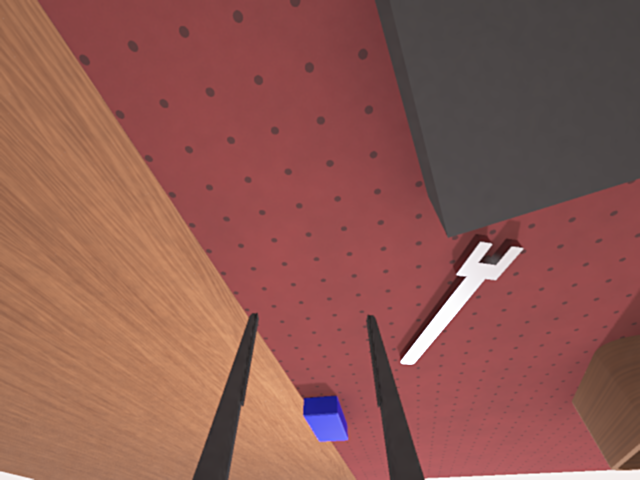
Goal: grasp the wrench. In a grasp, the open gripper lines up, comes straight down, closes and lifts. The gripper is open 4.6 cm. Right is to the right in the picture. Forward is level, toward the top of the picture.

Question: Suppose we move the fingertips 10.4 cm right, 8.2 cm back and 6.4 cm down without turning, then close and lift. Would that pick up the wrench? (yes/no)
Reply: yes

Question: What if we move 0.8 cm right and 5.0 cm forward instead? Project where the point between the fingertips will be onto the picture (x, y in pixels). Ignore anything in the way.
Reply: [334, 224]

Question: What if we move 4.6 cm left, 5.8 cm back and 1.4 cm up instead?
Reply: [225, 403]
